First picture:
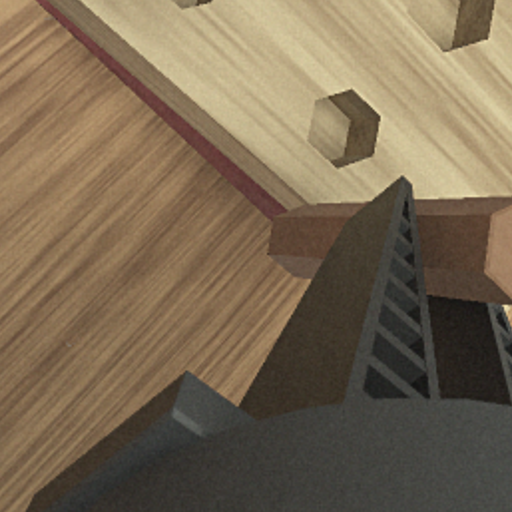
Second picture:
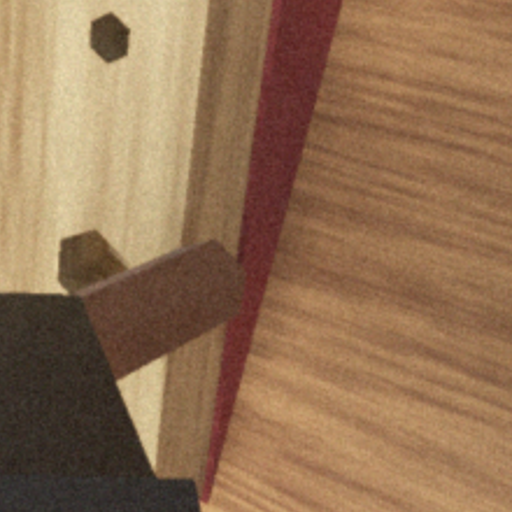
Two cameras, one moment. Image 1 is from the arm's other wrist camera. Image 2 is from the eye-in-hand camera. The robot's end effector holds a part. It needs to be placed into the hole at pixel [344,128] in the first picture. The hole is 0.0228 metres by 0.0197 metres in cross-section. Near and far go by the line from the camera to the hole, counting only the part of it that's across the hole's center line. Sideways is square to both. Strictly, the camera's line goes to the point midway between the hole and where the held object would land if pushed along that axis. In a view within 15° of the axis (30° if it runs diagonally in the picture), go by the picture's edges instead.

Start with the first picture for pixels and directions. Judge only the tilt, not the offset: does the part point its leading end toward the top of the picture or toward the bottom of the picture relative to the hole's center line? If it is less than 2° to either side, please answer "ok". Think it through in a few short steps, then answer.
Leading end at (299, 240)
50 mm back along its center line: (394, 244)
If it were straight, that would be at (370, 259)
The difference has a component of 16.0 px toward the top of the picture
At about 4.64 px/mm, that's 16.0 / 4.64 = 3.4 mm
Its back end leans asin(3.4 / 50) = 4° that way, so its leading end points toward the bottom of the picture
So: down

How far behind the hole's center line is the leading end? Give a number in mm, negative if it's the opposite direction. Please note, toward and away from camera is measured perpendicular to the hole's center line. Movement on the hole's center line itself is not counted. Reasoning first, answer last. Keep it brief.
The first picture: leading end at (299, 240), hole at (344, 128)
The second picture: leading end at (211, 279), hole at (92, 272)
Let g be the gap along the axis, d the offset away from the first picture's camera, and s the offset downward in the first picture
s ≈ 31.1 mm
In the first picture it looks -15.0 mm out along the axis: 0.35 g + 0.92 d - 0.18 s = -15.0
In the second picture it looks -21.0 mm out along the axis: 0.64 g - 0.09 d - 0.76 s = -21.0
Solving: g = 2.5 mm, d = -11.2 mm
So: -11.2

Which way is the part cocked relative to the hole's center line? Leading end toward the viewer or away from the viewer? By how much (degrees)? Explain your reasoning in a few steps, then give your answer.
If it were straight, the part would be seen about 18° from end-on
It's seen about 24° from end-on
Its back end leans 24 - 18 = 6° away from the viewer, so its leading end points toward the viewer
So: 6° toward

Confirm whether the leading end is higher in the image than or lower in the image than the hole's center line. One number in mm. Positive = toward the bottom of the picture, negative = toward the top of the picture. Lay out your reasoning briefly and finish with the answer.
Leading end at (299, 240), hole at (344, 128)
Gap along the axis ≈ 2.7 mm
Pushed straight in, it lands at (296, 239)
Its miss has a component of 114.0 px toward the bottom of the picture
Scale that way ≈ 3.66 px/mm
Offset = 114.0 / 3.66 = 31.1 mm
So: 31.1
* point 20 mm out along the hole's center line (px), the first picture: (372, 126)
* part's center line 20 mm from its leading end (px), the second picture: (157, 305)
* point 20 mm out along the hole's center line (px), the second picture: (43, 303)
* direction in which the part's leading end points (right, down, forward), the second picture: [0.63, -0.26, 0.73]
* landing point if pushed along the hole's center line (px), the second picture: (216, 275)

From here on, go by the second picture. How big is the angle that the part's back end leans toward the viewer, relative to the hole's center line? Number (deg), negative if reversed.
-3
